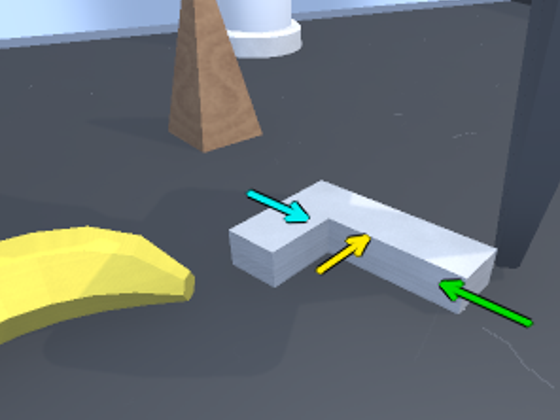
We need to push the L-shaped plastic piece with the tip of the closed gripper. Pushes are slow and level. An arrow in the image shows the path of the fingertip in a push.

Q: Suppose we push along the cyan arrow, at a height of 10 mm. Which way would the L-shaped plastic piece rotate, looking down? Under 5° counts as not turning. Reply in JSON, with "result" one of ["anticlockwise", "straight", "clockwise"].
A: {"result": "straight"}
